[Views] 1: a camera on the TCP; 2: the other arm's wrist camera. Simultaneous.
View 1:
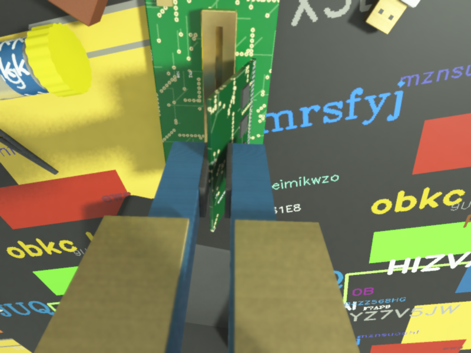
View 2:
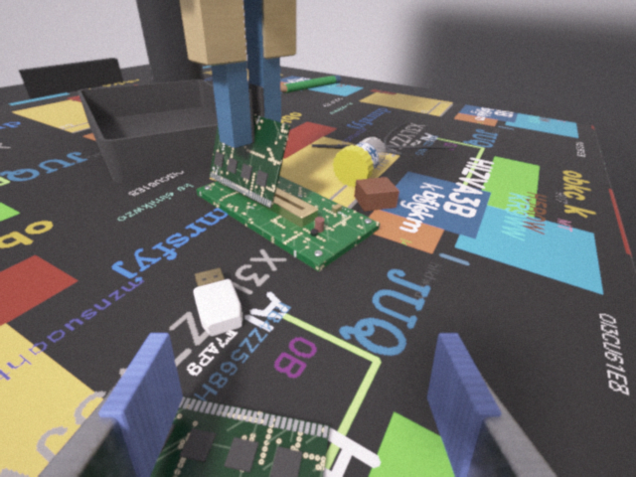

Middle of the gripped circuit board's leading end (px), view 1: [249, 122]
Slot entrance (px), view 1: [218, 100]
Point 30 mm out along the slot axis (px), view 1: [214, 130]
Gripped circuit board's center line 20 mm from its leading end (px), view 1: [235, 142]
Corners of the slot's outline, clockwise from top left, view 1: [214, 26], [222, 26], [221, 156], [215, 156]
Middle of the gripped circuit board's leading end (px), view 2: [238, 191]
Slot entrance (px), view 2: [268, 190]
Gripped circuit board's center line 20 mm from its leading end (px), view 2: [244, 159]
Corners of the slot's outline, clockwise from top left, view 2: [235, 175], [239, 174], [305, 208], [301, 210]
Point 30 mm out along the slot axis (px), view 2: [266, 145]
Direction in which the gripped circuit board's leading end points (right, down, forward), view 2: [-0.25, 0.92, 0.31]
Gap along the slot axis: 1.3 mm
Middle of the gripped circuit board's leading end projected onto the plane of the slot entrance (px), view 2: [238, 193]
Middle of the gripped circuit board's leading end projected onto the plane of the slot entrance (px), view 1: [249, 121]
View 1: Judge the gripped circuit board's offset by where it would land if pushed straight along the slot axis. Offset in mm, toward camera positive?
-10.7 mm
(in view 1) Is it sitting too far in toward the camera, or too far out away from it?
Too far out away from it
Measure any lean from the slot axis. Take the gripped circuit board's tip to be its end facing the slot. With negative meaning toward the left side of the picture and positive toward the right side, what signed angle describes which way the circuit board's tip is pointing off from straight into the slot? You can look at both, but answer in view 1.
+20°
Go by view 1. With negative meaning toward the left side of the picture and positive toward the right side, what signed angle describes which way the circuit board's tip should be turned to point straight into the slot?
-20°
